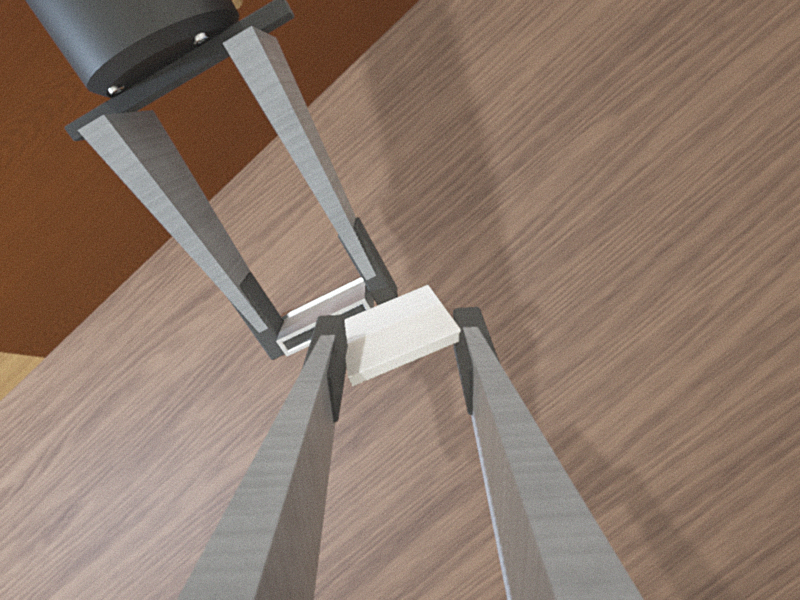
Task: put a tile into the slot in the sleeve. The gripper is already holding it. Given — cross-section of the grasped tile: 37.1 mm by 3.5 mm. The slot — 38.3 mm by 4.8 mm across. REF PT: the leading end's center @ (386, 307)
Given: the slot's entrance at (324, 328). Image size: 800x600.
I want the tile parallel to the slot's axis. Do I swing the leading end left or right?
right
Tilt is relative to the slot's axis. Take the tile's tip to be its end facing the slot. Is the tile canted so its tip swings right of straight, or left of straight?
Left
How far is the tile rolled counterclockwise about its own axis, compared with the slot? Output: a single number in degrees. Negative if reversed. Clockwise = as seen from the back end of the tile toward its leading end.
-6.3
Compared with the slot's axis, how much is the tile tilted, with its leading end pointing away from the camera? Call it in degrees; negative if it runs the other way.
6.1
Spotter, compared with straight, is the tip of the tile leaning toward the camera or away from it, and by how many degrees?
Away from the camera, 6.1°
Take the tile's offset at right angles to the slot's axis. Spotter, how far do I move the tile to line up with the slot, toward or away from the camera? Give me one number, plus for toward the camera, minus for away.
-15.1 mm
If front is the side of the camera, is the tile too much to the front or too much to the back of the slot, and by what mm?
Too much to the front, 15.1 mm.
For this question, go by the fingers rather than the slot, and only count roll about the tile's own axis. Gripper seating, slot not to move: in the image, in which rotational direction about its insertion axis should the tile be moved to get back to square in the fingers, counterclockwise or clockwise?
Clockwise
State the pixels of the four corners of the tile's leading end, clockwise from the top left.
(341, 321), (427, 285), (430, 292), (344, 328)
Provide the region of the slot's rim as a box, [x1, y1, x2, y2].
[282, 303, 368, 351]
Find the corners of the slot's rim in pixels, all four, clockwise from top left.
(282, 342), (362, 303), (368, 313), (288, 351)
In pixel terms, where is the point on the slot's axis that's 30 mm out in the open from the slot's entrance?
(316, 366)
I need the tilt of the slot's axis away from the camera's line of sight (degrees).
27.7°
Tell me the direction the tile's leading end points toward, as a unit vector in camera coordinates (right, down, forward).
[-0.16, -0.31, 0.94]
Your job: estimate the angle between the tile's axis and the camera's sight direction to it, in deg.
20.5°
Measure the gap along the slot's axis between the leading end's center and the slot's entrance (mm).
6.2 mm
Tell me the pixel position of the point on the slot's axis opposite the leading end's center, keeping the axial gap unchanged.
(323, 335)
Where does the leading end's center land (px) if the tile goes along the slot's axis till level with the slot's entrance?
(385, 300)
